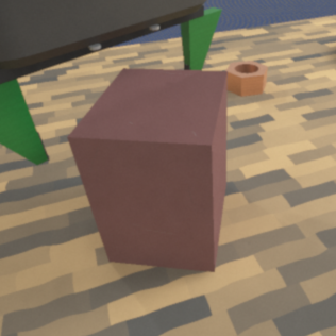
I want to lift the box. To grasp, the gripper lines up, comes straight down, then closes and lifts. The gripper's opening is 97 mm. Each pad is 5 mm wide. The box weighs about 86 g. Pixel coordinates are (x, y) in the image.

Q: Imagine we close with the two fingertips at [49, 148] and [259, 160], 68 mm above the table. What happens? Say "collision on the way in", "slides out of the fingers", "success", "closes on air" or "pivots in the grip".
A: success
